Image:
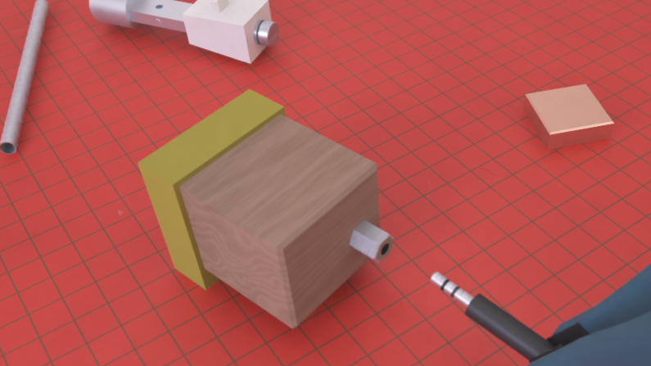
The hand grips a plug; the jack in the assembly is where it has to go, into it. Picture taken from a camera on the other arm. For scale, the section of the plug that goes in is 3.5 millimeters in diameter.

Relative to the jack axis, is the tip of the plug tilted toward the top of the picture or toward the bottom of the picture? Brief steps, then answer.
Tip at [432, 275]
30 mm back along its center line: [520, 338]
If it were straight, that would be at [524, 328]
The difference has a component of 10.1 px toward the bottom of the picture
At about 3.78 px/mm, that's 10.1 / 3.78 = 2.7 mm
Its back end leans asin(2.7 / 30) = 5° that way, so its tip points toward the top of the picture
Answer: Up
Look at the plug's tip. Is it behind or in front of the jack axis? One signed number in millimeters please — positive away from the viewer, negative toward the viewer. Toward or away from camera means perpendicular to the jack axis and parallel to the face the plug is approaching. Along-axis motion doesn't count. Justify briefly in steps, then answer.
Tip at [432, 275], jack at [384, 249]
Gap along the axis ≈ 16.0 mm
Pushed straight in, it lands at [388, 250]
Its miss has a component of 3.3 px away from the viewer
Scale that way ≈ 1.51 px/mm
Offset = 3.3 / 1.51 = 2.2 mm
Answer: 2.2
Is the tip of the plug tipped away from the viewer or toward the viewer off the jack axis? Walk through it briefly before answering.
Tip at [432, 275]
30 mm back along its center line: [520, 338]
If it were straight, that would be at [524, 328]
The difference has a component of 2.3 px away from the viewer
At about 0.93 px/mm, that's 2.3 / 0.93 = 2.5 mm
Its back end leans asin(2.5 / 30) = 5° that way, so its tip points toward the viewer
Answer: Toward
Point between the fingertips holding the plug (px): [546, 359]
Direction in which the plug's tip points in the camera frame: [-0.76, -0.53, 0.37]
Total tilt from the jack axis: 7°
